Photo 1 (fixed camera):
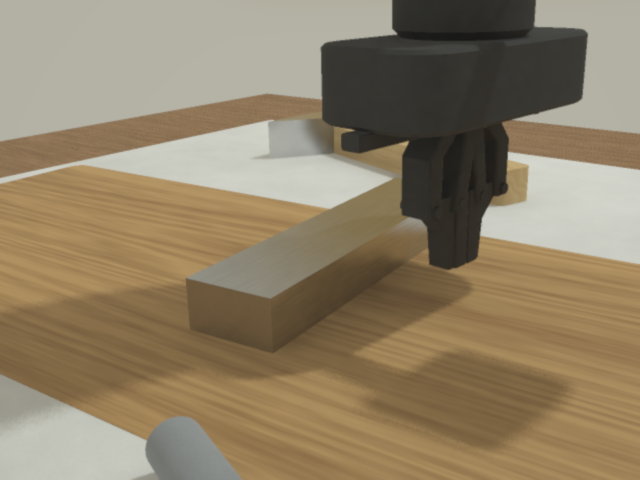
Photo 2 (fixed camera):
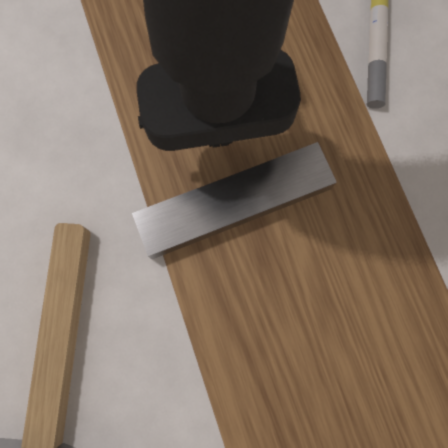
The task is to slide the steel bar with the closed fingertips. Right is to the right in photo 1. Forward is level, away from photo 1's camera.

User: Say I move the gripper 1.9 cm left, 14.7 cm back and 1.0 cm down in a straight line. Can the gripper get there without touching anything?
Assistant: Yes.
